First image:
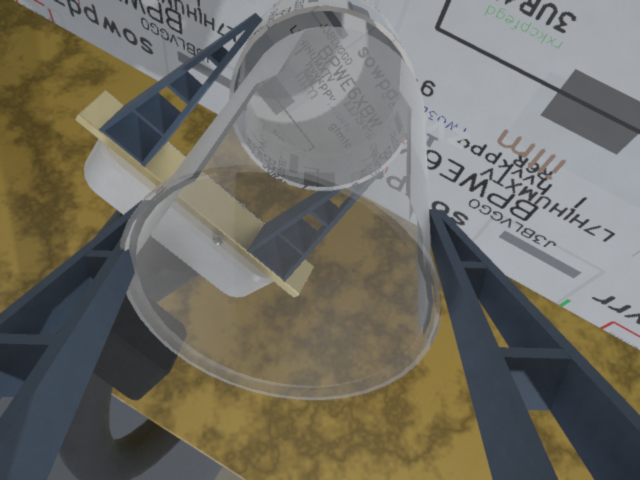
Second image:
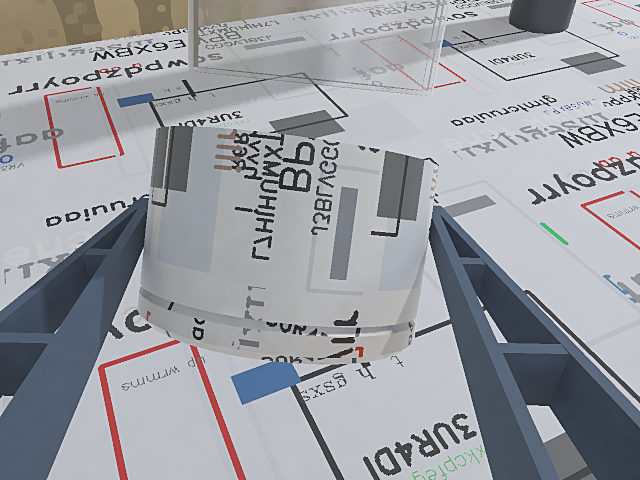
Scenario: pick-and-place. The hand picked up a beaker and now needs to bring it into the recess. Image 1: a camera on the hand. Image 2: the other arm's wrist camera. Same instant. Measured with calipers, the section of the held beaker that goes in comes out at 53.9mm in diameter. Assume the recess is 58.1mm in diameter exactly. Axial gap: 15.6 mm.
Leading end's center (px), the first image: [332, 118]
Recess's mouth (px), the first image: [323, 106]
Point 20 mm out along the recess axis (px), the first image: [323, 129]
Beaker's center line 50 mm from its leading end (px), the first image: [301, 220]
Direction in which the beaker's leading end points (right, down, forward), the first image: [0.16, -0.63, 0.76]
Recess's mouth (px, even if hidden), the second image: [299, 151]
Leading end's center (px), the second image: [311, 83]
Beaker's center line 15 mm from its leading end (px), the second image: [317, 12]
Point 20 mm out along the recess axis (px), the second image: [310, 60]
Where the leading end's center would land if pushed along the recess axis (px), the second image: [302, 153]
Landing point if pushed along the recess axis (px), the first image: [331, 101]

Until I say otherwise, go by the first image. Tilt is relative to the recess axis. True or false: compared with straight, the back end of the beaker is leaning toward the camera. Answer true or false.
false

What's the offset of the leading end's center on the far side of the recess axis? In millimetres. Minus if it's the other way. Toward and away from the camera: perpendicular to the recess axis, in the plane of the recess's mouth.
-2

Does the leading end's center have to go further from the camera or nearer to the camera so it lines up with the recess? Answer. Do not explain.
Further

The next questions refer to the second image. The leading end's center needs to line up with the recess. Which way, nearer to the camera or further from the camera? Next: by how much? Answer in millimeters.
Nearer, 3 mm

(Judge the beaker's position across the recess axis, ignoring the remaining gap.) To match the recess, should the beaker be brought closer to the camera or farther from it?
Closer
